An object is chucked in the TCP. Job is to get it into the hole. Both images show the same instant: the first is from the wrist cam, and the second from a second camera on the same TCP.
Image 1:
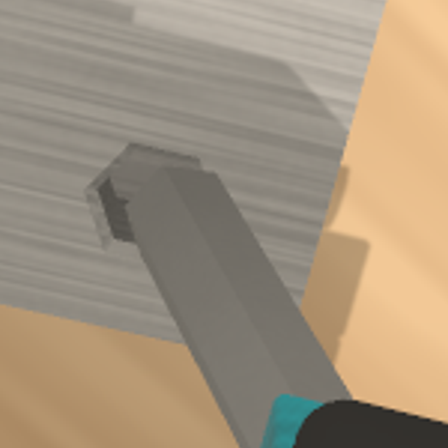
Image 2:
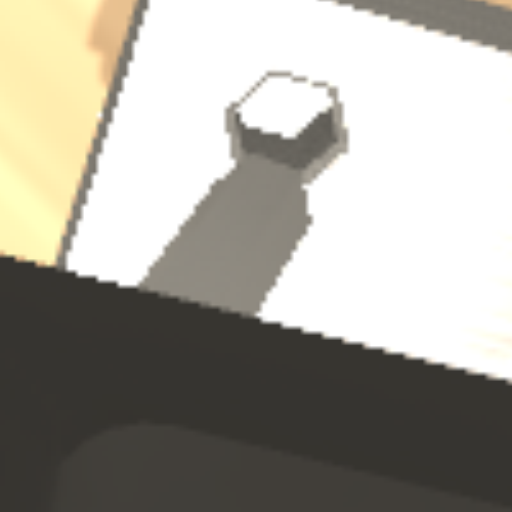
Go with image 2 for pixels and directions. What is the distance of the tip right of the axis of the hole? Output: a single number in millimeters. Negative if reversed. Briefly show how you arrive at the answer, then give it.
Tip at [262, 202], hole at [286, 130]
Gap along the axis ≈ 7.7 mm
Pushed straight in, it lands at [258, 163]
Its miss has a component of 30.8 px left
Scale that way ≈ 14.0 px/mm
Offset = 30.8 / 14.0 = 2.2 mm
Answer: -2.2
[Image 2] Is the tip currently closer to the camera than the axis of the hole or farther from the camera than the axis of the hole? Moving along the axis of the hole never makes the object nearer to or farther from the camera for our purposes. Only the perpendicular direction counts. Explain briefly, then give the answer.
Image 2: tip at [262, 202], hole at [286, 130]
Image 1: tip at [176, 211], hole at [151, 205]
Let g be the gap along the axis, d the offset away from image 2's camera, and s the offset to the right in image 2
s ≈ -2.2 mm
In image 2 it looks 4.7 mm out along the axis: 0.34 g + 0.94 d + 0.02 s = 4.7
In image 1 it looks 0.3 mm out along the axis: 0.36 g - 0.91 d + 0.19 s = 0.3
Solving: g = 7.7 mm, d = 2.3 mm
Answer: farther
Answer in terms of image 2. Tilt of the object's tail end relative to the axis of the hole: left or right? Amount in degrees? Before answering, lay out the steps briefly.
Tip at [262, 202]
10 mm back along its center line: [233, 246]
If it were straight, that would be at [267, 257]
The difference has a component of 32.6 px left
At about 15.21 px/mm, that's 32.6 / 15.21 = 2.1 mm
Its tail end leans asin(2.1 / 10) = 12° that way, so its tip points right
Answer: left, 12 degrees
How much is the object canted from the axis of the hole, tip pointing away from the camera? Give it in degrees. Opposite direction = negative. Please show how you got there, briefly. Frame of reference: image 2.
Tip at [262, 202]
10 mm back along its center line: [233, 246]
If it were straight, that would be at [267, 257]
The difference has a component of 14.1 px closer to the camera
At about 13.9 px/mm, that's 14.1 / 13.9 = 1.0 mm
Its tail end leans asin(1.0 / 10) = 6° that way, so its tip points farther from the camera
Answer: 6
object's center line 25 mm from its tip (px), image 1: [273, 384]
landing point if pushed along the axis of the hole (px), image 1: [176, 171]
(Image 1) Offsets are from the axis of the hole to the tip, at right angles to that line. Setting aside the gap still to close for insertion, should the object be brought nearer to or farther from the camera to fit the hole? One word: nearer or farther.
farther
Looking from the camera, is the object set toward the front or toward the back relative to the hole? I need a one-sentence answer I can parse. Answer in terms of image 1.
It is set toward the front.
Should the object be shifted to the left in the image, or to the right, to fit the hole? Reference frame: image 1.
It should be shifted to the left.
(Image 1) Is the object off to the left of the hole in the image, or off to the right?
It's off to the right.
